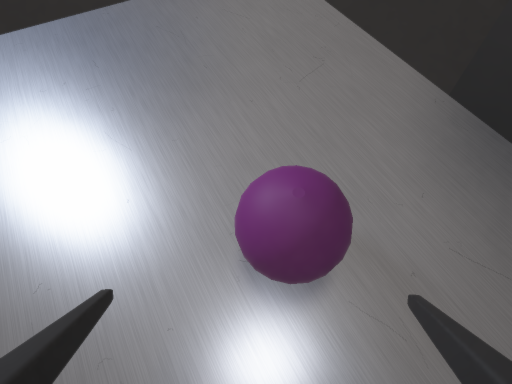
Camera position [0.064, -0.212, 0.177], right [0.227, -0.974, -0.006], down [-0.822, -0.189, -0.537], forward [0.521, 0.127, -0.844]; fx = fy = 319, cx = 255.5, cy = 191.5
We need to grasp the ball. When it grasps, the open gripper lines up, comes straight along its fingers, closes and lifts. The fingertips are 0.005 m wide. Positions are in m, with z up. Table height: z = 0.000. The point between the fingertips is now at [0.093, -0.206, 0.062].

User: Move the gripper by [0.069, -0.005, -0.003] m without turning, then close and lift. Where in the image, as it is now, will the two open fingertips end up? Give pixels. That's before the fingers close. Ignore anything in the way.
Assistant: [192, 154] and [413, 157]

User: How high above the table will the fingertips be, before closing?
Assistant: 0.059 m

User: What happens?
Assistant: The fingers miss it, and close on air.

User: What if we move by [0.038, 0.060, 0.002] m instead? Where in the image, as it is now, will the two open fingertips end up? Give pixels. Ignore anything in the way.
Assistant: [25, 175] and [263, 178]
